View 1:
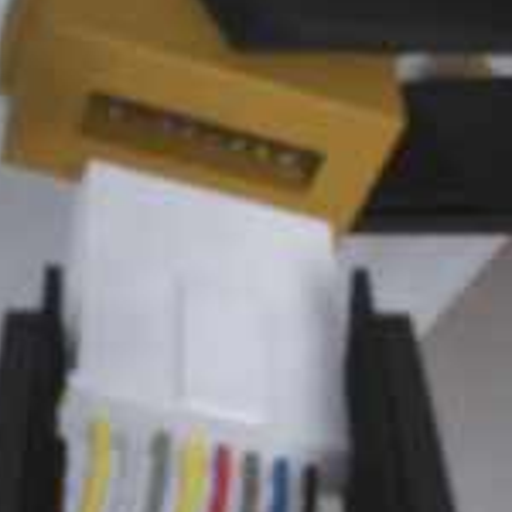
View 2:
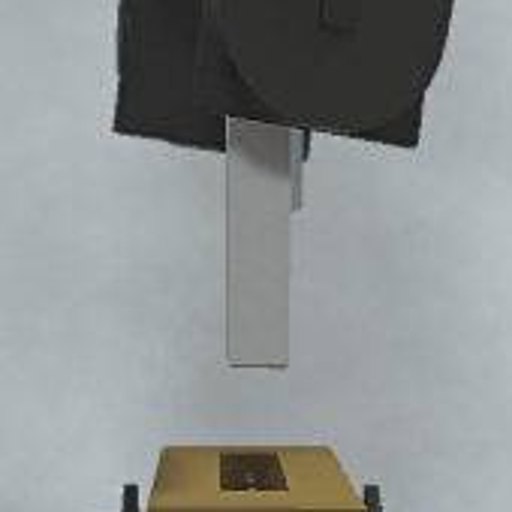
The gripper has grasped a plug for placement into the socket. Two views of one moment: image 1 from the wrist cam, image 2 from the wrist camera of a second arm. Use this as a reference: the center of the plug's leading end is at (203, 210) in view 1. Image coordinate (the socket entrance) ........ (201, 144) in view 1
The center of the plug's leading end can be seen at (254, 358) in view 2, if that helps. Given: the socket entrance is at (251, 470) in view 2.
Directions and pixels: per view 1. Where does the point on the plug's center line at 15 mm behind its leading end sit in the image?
(205, 323)
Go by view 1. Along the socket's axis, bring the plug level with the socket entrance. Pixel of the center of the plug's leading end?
(201, 142)
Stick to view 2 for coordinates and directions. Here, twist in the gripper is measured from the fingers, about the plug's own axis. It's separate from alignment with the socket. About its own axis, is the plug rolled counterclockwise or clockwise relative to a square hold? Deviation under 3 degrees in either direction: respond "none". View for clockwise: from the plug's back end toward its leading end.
clockwise
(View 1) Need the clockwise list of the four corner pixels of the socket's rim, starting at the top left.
(91, 89), (326, 154), (305, 196), (74, 135)
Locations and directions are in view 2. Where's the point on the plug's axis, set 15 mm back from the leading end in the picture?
(255, 189)
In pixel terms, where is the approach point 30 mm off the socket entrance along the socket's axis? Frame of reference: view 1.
(205, 366)
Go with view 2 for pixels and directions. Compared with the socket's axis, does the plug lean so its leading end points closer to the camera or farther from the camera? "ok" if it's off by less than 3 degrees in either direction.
ok
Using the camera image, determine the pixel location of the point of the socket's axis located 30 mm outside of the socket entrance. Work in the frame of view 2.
(253, 134)
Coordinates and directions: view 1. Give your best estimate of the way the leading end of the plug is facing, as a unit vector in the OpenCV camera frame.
[-0.02, -0.73, 0.69]
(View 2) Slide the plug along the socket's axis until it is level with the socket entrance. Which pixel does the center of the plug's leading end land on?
(253, 470)
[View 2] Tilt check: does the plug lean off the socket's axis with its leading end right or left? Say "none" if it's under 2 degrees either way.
none
